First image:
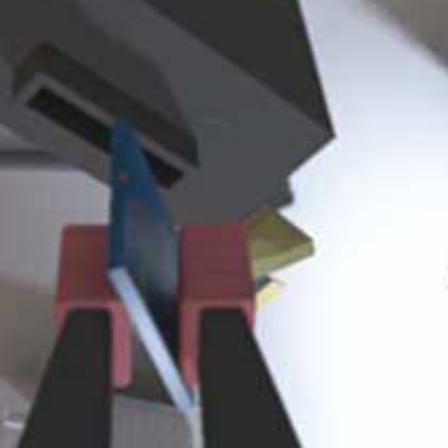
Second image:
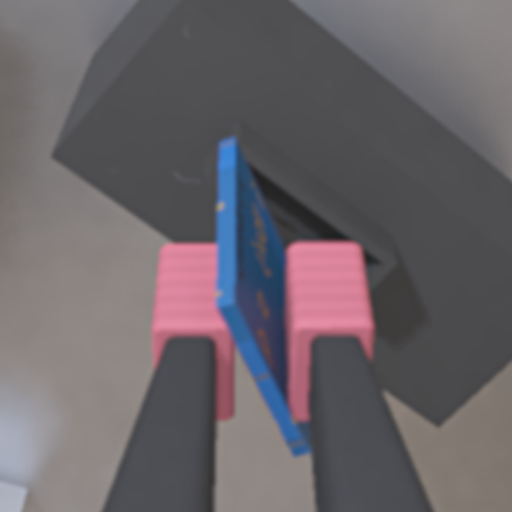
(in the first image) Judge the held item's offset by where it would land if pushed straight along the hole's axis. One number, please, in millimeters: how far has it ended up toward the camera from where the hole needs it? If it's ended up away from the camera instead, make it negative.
-4 mm

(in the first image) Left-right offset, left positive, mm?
-6 mm

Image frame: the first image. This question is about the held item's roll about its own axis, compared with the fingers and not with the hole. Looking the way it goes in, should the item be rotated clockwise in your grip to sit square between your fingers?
Yes

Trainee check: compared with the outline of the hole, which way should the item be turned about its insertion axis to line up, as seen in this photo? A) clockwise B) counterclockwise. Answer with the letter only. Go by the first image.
B

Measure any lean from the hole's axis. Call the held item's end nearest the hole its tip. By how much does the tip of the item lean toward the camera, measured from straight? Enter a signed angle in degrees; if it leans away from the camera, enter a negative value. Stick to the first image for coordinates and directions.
-7.5°

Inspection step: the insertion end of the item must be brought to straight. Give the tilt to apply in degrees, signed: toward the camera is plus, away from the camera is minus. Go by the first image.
7.5°
